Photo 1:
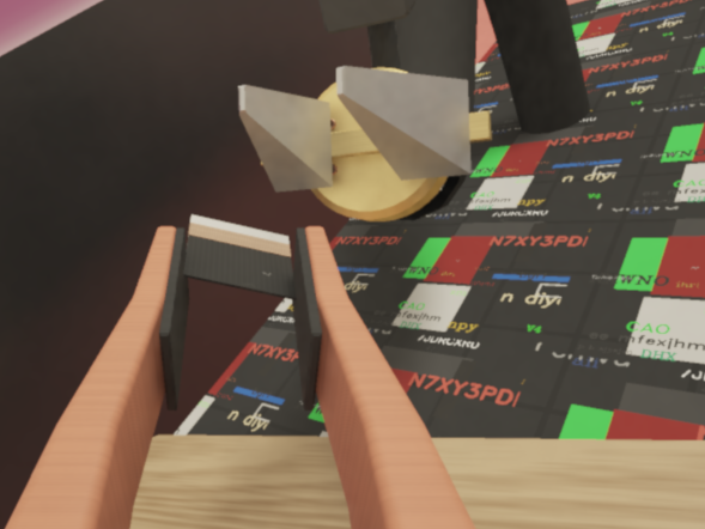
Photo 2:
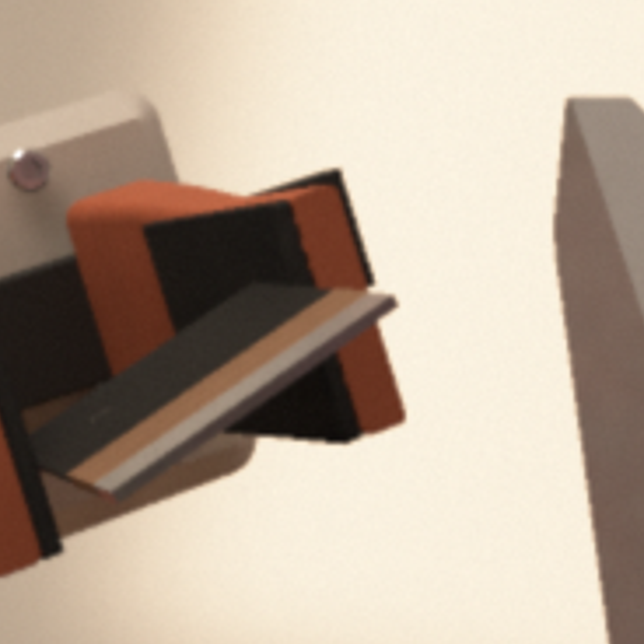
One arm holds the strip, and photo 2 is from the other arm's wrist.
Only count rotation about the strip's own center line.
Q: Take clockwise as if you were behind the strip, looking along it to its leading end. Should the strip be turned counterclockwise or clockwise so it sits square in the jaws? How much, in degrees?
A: Counterclockwise, 15 degrees
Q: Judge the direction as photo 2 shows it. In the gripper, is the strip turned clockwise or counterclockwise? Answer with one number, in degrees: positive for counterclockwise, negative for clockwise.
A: +15
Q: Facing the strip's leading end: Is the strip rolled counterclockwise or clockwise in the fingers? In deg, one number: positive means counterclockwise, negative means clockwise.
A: +15
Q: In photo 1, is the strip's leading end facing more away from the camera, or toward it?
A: Away
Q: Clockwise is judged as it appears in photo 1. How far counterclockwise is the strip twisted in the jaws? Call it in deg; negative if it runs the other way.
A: -15
